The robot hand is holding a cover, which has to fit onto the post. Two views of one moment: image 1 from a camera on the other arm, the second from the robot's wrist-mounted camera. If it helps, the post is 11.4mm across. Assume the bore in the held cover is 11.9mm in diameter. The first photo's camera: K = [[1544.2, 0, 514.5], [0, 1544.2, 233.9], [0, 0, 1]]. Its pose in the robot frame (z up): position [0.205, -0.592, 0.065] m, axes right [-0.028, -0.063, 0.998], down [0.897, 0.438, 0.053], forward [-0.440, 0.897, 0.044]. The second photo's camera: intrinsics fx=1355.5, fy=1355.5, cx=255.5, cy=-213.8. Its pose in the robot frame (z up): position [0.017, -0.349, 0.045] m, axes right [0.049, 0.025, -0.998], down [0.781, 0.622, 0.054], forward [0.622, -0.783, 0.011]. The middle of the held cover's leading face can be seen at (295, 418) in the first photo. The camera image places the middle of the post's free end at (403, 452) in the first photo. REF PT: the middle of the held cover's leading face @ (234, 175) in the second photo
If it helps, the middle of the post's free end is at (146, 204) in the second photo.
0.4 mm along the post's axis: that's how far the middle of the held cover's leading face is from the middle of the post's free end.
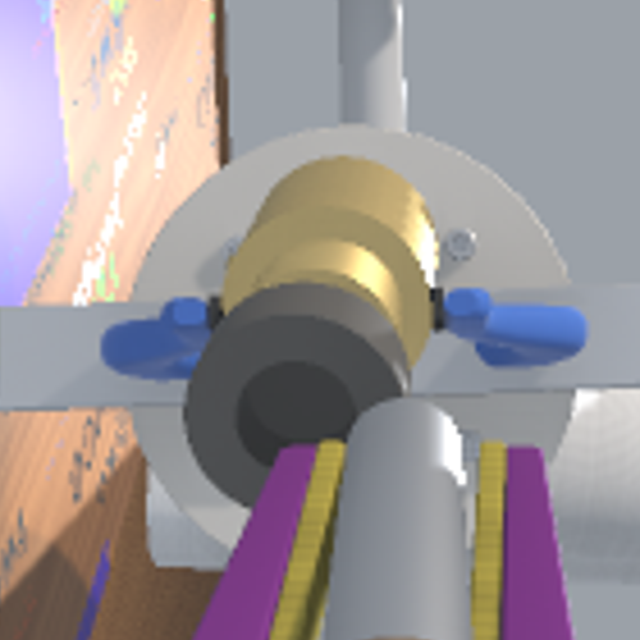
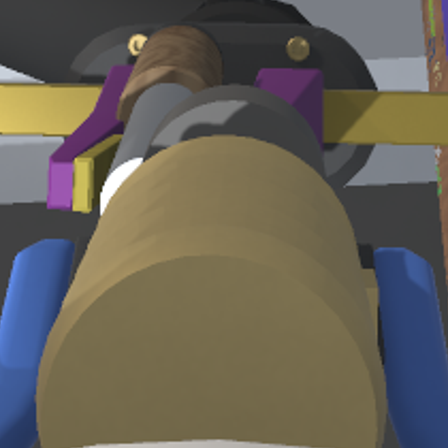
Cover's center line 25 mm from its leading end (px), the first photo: (318, 337)
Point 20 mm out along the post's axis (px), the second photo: (134, 255)
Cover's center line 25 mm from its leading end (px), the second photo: (227, 236)
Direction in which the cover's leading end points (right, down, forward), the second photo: [0.01, 0.04, 1.00]
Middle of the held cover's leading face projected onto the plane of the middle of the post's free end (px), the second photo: (234, 174)
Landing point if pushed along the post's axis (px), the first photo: (295, 419)
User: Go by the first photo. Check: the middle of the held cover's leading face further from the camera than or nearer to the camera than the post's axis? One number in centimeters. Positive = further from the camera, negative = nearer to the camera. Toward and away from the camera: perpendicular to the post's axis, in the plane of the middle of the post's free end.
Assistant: -0.2
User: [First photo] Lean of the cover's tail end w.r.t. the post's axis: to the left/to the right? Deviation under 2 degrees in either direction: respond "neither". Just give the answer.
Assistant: neither
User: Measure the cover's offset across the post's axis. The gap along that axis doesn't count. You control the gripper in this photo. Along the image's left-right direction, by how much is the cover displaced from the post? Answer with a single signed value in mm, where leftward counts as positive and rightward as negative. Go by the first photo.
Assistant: +11 mm
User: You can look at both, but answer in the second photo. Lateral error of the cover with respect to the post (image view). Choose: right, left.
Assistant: Right
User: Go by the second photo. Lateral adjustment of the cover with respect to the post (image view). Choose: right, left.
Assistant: Left
